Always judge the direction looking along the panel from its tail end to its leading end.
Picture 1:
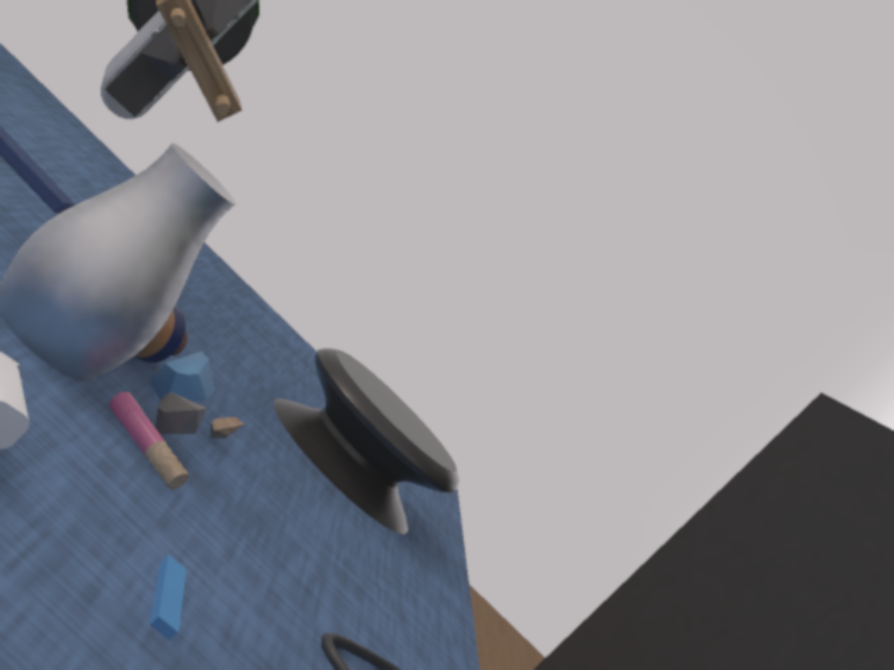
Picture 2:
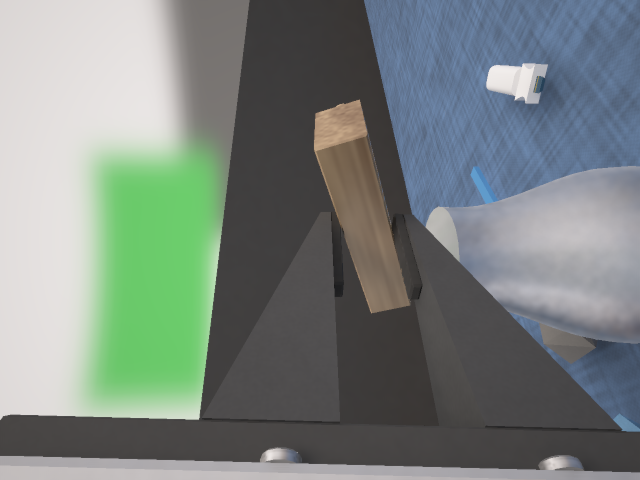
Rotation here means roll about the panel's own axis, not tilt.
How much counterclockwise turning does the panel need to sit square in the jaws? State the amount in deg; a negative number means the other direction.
-19
